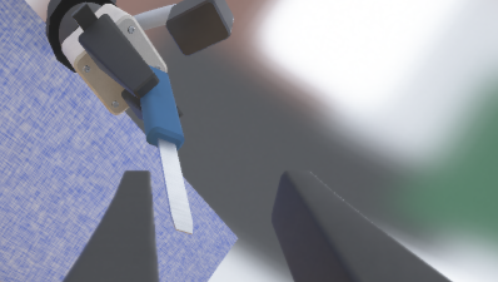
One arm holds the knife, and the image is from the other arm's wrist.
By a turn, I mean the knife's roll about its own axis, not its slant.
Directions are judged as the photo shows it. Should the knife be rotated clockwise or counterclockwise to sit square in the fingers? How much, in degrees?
30° clockwise
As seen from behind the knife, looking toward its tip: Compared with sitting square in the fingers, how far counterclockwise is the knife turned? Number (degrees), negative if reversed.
-30
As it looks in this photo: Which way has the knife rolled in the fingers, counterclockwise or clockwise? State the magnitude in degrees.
30° counterclockwise
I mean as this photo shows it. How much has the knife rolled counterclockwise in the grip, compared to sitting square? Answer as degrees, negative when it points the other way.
30
